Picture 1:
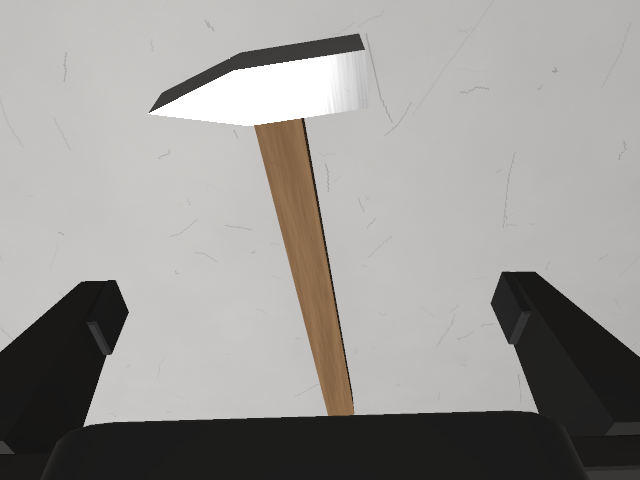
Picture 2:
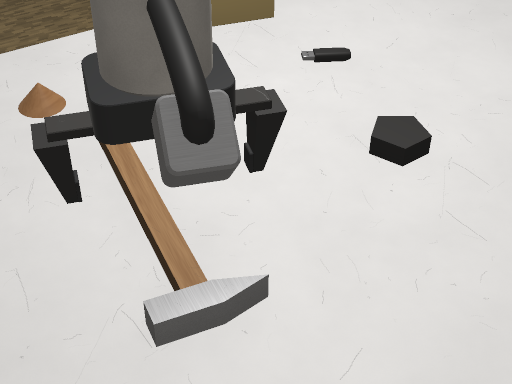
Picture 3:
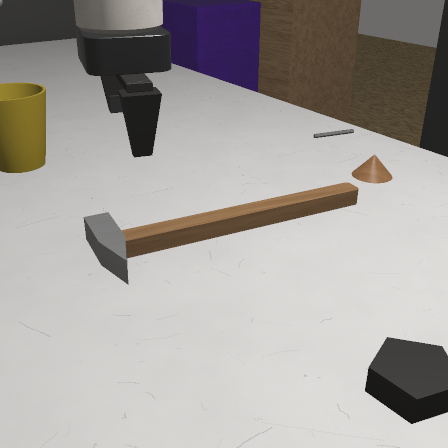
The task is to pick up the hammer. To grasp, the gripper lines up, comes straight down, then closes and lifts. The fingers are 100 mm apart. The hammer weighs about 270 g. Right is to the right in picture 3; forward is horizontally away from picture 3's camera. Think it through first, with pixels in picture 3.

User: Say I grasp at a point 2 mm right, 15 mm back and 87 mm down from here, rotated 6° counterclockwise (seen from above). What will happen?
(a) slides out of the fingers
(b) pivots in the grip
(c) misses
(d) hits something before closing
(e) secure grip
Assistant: Open fingertips: (119, 214) and (155, 270)
Their height above the table: 12 mm
Way in: clear.
The fingers overlap it by 4 mm from their tips.
Width at the pads: 19 mm
Once gripped, the pads press on it head-on.
Weight: about 270 g
Center of mass: (132, 238), 2 mm horizontally from the middle of where it's gripped
The pads can hold that.
Answer: e
